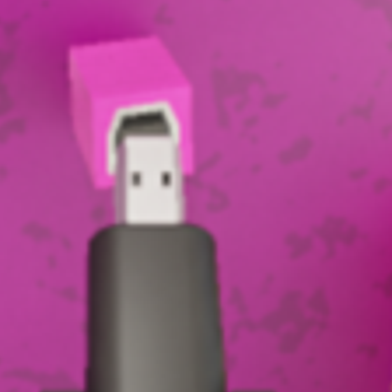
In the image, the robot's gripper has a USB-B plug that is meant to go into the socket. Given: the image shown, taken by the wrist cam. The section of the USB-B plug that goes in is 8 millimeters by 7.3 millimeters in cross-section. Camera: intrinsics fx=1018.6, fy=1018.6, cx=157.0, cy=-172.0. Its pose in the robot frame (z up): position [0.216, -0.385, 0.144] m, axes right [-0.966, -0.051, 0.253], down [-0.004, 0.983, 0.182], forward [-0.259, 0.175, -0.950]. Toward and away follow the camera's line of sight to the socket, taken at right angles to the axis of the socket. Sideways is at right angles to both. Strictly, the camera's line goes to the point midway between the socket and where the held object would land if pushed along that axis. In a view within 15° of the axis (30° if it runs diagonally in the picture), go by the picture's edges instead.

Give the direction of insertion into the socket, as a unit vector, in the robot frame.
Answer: [0.00, 0.00, -1.00]
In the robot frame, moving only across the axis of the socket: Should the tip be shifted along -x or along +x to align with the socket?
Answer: -x
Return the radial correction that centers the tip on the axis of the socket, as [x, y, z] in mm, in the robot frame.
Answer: [-2.6, 4.3, 0.0]
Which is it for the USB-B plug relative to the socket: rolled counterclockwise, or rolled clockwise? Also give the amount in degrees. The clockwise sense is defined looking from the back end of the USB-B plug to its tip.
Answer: 0.9° clockwise
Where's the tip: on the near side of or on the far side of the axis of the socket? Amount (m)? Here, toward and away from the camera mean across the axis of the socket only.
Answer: 0.0050 m to the near side
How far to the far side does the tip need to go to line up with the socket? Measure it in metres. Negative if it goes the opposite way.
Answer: 0.0050
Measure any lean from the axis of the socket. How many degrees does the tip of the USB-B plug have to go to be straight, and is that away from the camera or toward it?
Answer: 26.5°, away from the camera
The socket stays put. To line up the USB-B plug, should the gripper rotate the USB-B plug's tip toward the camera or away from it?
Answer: Rotate the tip 26.5° away from the camera.
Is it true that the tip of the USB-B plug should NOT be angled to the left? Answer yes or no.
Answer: no
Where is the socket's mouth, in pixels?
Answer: [143, 137]
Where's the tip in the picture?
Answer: [147, 151]
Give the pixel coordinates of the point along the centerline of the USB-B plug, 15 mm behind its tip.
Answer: [151, 271]
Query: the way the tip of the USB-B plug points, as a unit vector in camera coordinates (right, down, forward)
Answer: [-0.04, -0.68, 0.73]
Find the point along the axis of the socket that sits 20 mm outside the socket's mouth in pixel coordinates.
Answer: [183, 216]
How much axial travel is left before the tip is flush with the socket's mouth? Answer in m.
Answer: 0.0119 m
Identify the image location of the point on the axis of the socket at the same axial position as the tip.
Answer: [165, 181]
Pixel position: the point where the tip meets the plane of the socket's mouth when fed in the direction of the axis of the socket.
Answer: [126, 108]
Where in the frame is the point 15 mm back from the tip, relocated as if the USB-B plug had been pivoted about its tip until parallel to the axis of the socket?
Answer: [180, 216]
